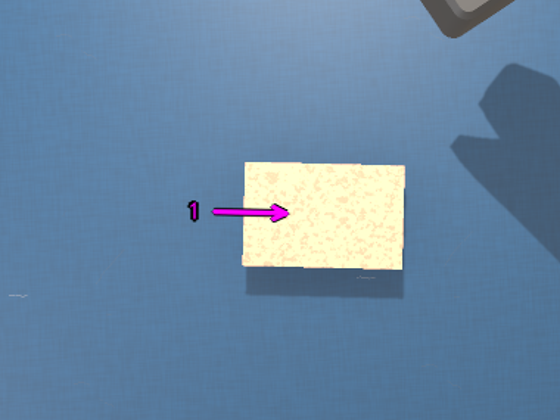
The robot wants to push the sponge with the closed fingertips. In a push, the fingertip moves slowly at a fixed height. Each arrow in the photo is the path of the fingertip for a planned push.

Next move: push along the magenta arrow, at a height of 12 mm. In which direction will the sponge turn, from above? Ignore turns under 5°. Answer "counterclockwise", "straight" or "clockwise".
straight
